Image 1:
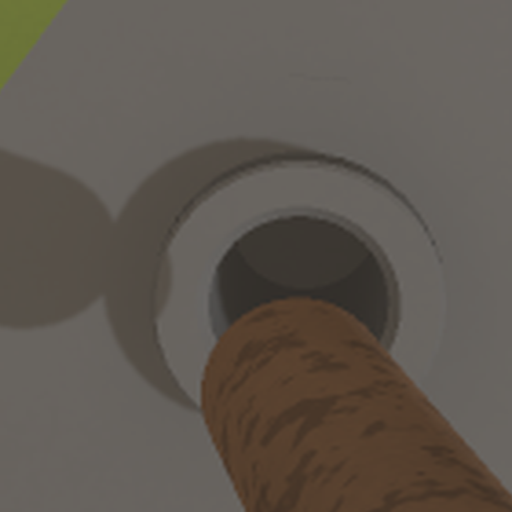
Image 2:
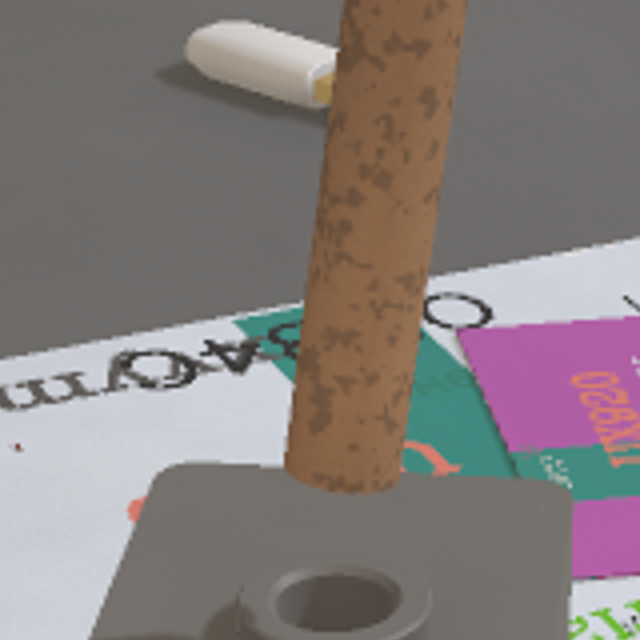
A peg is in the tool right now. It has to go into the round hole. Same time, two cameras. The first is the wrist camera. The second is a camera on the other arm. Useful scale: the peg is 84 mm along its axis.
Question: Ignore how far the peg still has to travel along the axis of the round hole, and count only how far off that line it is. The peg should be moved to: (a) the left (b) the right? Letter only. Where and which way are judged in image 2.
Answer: a
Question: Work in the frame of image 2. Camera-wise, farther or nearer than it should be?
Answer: Nearer
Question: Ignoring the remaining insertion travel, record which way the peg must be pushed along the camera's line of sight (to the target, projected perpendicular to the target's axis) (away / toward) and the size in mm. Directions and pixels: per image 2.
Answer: Away, 2 mm
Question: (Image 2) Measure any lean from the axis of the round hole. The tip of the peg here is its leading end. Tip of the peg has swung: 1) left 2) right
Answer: 1
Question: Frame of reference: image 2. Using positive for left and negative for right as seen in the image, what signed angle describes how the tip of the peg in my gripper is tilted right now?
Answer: 8°
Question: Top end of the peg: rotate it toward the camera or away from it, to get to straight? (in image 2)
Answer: Toward
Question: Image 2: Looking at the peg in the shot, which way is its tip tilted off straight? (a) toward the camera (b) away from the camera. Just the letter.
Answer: a
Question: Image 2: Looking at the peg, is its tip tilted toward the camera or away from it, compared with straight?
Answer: toward
